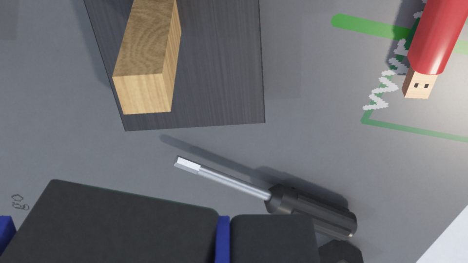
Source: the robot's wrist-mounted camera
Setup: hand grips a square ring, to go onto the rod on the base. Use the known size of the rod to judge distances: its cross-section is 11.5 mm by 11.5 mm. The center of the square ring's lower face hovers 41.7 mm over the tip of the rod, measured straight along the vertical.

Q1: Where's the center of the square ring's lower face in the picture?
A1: (142, 243)
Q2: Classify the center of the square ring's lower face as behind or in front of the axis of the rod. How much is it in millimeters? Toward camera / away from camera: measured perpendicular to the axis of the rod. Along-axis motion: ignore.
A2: 2.3 mm in front
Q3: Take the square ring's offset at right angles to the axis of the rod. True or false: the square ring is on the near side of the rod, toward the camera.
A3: True
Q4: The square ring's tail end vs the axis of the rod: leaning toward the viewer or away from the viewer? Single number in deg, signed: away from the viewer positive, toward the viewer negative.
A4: 3
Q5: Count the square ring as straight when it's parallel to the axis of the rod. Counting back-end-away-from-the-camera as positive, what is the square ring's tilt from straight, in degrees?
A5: 3 degrees
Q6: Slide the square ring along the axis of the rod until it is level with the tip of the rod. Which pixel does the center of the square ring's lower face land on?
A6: (165, 91)
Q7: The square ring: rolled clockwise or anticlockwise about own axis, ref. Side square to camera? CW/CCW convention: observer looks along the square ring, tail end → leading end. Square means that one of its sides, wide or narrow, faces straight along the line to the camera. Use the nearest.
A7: Anticlockwise
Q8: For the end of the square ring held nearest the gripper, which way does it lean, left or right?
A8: left
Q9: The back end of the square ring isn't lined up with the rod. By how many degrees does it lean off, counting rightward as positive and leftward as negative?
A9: -13°
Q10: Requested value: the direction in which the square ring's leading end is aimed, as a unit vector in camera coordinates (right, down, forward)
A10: [0.23, -0.67, 0.70]
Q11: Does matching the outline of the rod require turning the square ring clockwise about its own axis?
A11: No
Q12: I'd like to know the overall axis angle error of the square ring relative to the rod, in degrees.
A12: 13
